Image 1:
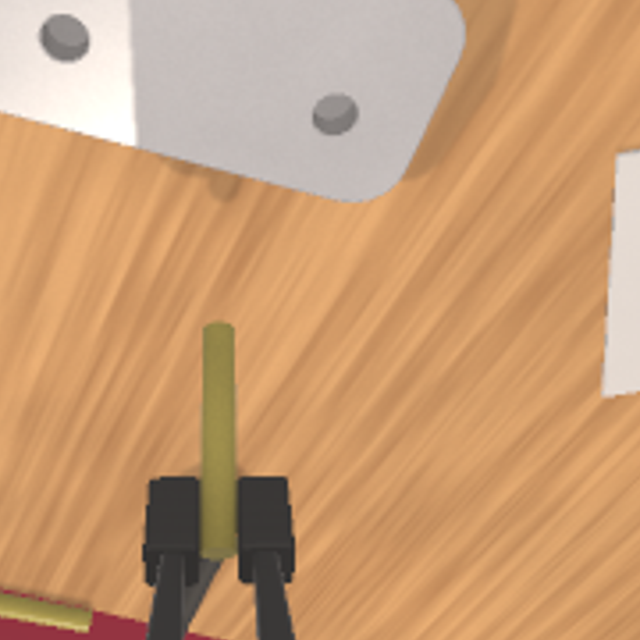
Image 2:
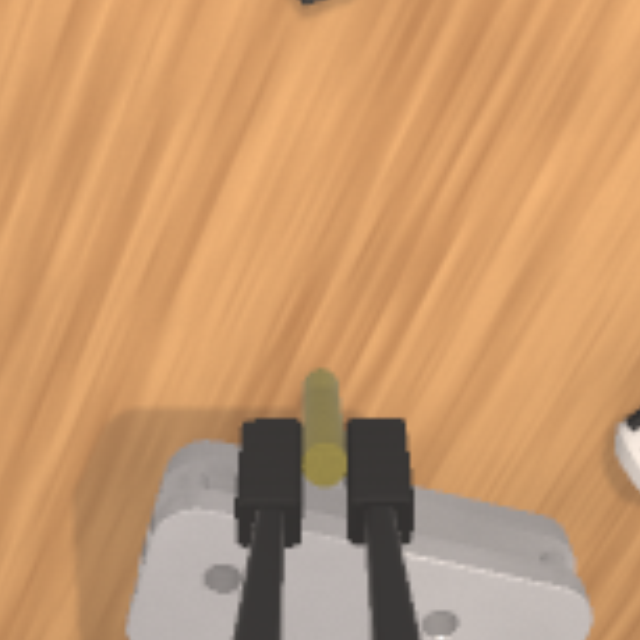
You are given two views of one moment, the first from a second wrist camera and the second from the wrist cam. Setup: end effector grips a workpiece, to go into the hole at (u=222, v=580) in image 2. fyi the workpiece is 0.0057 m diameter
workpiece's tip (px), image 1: [218, 330]
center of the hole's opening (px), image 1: [335, 116]
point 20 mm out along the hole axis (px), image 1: [352, 183]
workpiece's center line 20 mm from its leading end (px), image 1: [218, 434]
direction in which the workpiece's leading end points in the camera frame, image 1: [-0.02, -0.82, 0.57]
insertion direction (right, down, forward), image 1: [-0.03, -0.60, 0.80]
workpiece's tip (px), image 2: [320, 385]
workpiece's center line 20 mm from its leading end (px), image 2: [322, 420]
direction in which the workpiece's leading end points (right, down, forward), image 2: [-0.05, -0.06, 1.00]
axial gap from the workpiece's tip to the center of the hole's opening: 1.1 mm
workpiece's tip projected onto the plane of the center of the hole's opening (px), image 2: [320, 382]
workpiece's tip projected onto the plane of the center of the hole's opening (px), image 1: [218, 326]

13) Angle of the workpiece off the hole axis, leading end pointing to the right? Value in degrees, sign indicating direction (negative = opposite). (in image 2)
+0.9

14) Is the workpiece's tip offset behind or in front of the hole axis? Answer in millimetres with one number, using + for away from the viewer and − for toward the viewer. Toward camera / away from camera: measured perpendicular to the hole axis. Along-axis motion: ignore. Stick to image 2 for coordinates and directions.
-41.7

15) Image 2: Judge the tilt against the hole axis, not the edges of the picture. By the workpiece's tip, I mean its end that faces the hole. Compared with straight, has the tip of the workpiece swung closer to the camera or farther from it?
farther

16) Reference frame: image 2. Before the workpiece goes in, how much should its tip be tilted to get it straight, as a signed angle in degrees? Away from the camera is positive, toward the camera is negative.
-18.6°

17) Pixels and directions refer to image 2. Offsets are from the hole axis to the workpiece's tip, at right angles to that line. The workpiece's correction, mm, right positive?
-14.6 mm

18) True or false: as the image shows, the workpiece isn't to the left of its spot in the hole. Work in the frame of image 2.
True

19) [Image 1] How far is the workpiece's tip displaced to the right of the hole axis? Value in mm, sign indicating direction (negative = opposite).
-22.2

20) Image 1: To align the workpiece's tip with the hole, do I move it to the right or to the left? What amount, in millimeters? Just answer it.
22.2 mm right
